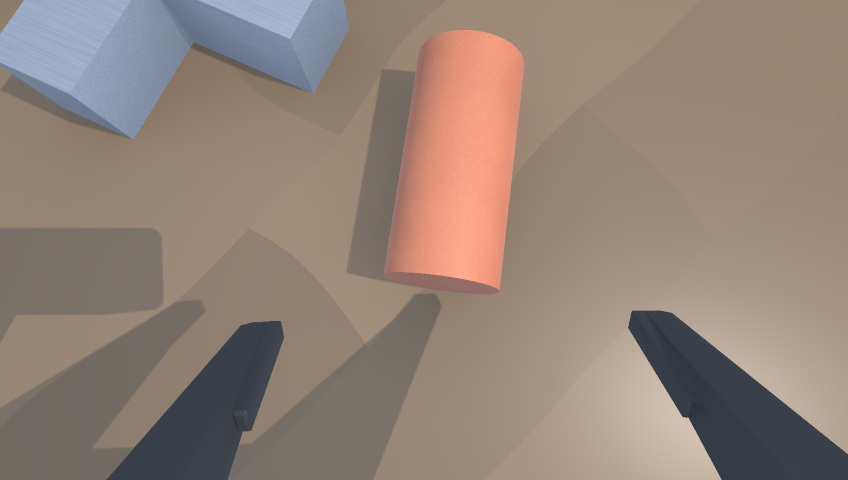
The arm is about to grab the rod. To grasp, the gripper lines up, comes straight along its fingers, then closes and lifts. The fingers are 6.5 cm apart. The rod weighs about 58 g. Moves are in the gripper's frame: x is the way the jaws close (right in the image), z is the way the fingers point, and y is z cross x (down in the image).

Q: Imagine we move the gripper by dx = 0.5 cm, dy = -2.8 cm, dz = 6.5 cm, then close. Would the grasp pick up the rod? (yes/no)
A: no

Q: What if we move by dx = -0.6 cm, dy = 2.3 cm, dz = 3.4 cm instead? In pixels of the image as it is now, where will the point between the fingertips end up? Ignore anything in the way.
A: (424, 314)

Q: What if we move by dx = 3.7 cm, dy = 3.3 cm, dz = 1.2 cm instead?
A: (605, 400)

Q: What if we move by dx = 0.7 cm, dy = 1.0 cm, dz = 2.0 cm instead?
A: (478, 304)

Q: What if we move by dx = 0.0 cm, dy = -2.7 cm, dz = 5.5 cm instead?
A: (441, 108)
